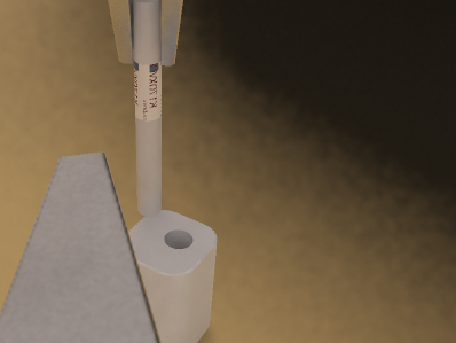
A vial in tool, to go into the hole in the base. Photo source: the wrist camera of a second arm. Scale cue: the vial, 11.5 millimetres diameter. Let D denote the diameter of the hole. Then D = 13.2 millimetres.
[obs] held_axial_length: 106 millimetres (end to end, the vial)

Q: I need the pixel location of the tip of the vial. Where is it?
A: (149, 210)
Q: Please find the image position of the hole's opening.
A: (178, 239)
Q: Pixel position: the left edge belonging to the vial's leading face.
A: (138, 209)
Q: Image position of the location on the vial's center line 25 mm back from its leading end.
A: (148, 166)
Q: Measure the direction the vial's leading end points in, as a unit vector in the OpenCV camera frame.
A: [0.04, 0.82, 0.57]
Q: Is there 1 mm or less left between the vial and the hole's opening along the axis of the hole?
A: yes
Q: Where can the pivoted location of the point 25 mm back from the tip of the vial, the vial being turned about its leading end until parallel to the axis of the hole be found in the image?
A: (150, 167)
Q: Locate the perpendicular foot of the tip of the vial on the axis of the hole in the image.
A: (178, 238)
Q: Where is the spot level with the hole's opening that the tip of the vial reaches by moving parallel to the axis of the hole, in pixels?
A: (149, 210)
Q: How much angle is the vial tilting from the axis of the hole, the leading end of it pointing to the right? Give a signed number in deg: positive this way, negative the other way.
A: 1
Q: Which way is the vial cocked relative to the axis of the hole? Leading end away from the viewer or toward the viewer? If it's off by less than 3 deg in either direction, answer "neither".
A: neither
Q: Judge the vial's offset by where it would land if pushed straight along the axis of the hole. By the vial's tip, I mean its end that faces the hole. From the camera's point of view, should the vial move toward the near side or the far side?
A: Toward the near side.
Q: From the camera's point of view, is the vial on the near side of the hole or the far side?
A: The far side.
